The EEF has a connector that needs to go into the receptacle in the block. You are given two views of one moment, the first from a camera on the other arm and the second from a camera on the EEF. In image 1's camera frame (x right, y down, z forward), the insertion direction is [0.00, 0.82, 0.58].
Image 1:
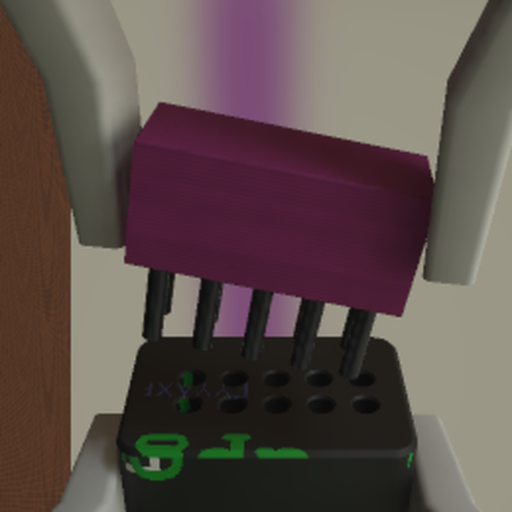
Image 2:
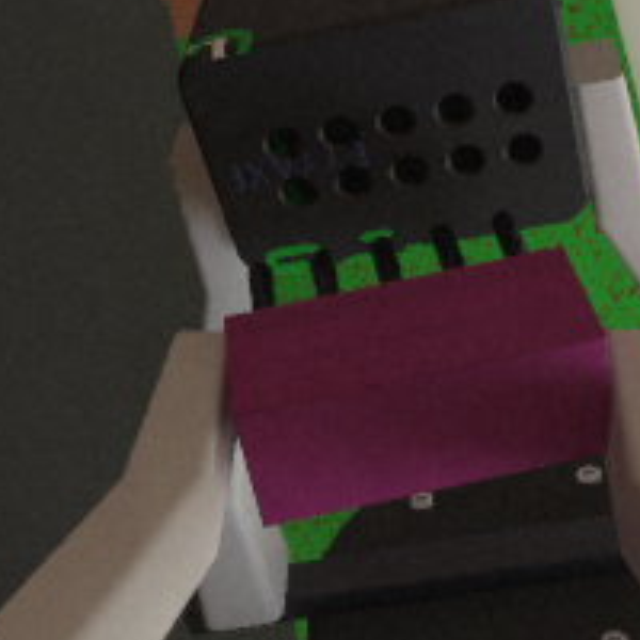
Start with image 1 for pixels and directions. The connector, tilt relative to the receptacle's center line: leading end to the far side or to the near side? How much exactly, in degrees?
0 deg

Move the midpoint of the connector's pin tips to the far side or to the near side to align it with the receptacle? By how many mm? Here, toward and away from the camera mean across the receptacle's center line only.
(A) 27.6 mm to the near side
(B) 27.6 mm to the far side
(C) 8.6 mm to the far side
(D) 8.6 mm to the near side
C

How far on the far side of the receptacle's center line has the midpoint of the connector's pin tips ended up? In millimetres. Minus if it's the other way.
-8.6

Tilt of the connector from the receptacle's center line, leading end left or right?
Left

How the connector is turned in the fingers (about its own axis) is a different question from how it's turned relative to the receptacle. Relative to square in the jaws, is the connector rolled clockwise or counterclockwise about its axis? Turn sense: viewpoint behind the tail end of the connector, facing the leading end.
Counterclockwise

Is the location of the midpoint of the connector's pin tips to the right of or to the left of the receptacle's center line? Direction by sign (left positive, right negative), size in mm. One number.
4.1

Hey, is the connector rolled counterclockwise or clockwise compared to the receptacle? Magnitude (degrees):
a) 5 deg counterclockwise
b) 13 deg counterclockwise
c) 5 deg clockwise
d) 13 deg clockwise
c
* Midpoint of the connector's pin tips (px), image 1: (253, 341)
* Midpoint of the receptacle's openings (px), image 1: (276, 390)
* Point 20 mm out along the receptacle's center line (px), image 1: (277, 296)
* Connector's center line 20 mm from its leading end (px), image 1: (274, 231)
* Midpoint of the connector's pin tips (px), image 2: (386, 272)
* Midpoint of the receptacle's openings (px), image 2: (403, 147)
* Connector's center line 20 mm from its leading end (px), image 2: (411, 363)
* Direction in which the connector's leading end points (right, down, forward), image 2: [-0.16, -0.55, 0.82]
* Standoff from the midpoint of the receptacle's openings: 16.6 mm
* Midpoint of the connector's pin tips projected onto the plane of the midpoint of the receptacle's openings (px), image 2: (388, 204)
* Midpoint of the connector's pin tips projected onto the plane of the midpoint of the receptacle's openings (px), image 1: (253, 420)

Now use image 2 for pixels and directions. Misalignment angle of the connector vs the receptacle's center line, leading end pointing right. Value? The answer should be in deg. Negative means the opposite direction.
-10
